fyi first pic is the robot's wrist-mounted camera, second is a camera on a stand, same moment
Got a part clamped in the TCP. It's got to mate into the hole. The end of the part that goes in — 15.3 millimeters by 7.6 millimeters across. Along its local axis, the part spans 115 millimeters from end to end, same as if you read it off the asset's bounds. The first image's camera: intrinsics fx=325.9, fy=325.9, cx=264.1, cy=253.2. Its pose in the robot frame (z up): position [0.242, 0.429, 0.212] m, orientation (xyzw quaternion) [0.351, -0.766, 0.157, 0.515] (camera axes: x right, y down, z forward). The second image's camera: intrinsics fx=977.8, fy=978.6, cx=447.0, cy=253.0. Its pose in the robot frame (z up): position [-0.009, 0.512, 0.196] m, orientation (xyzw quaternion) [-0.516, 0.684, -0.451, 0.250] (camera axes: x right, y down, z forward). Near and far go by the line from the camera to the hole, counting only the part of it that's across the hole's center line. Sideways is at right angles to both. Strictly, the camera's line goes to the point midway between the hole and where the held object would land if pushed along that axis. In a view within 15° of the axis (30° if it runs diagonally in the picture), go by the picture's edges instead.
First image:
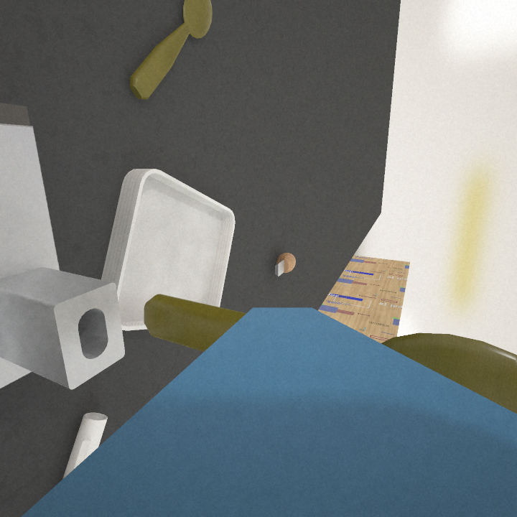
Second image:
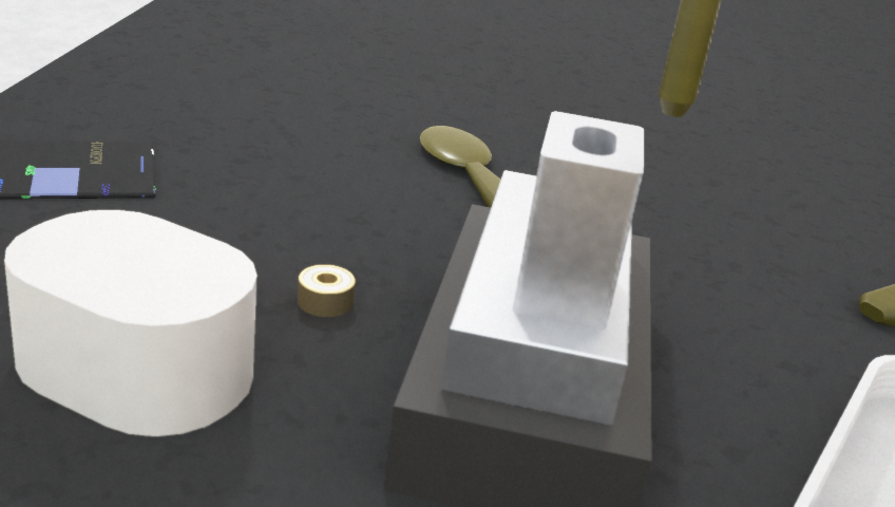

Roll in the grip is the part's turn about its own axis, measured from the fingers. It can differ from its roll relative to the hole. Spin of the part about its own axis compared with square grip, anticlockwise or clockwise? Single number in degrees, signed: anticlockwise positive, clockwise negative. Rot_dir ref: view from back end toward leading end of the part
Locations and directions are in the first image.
-8

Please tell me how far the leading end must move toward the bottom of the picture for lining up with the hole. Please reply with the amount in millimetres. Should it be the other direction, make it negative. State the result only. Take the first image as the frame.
11.5

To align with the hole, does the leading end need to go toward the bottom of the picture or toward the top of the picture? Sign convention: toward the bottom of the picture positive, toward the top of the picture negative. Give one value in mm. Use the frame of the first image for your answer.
11.5

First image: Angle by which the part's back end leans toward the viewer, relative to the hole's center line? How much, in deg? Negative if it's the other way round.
0

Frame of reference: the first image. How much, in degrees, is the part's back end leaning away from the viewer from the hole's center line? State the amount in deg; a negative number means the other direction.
0

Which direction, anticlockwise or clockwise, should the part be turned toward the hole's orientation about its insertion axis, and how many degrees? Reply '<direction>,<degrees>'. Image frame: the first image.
anticlockwise,8

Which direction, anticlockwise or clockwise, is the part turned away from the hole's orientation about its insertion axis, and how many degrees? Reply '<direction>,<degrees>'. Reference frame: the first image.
clockwise,8

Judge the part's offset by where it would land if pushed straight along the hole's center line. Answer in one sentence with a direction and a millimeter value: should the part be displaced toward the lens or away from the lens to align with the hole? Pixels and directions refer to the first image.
It should be displaced 10.6 mm toward the lens.

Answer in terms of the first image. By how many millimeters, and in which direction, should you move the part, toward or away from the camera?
10.6 mm toward the camera
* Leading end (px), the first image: [148, 312]
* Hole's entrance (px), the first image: [93, 333]
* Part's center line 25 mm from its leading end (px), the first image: [207, 328]
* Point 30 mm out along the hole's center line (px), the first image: [164, 357]
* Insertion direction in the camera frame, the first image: [-0.90, -0.12, 0.42]
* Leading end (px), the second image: [674, 110]
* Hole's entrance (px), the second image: [594, 140]
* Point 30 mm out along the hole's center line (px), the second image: [623, 4]
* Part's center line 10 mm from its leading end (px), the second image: [685, 65]
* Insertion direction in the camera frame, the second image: [-0.12, 0.87, 0.47]
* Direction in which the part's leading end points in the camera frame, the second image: [-0.12, 0.87, 0.47]
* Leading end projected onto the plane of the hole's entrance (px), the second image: [664, 149]
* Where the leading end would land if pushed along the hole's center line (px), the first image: [130, 308]
